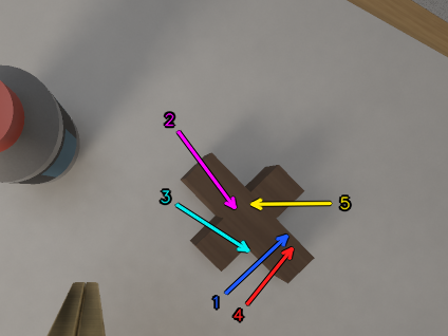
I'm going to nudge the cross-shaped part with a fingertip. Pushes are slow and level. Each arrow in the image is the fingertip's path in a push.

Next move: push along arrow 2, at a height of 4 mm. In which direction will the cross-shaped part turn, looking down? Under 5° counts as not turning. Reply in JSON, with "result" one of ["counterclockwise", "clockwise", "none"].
{"result": "none"}

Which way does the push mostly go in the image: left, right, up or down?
down

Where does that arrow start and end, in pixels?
From (178, 132) to (234, 207)
